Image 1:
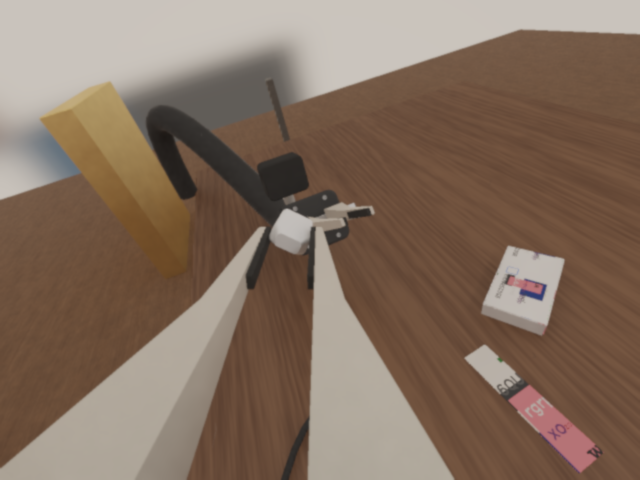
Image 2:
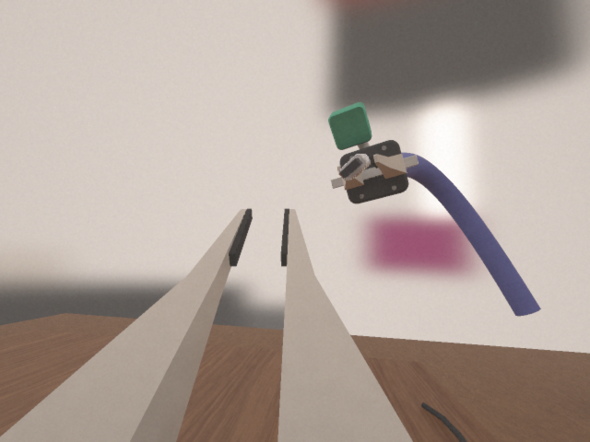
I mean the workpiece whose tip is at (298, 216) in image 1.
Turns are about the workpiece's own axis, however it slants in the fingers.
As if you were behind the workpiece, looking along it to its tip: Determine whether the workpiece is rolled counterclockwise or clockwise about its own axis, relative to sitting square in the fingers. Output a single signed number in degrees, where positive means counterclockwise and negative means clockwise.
-26
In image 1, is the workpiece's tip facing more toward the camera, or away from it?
away
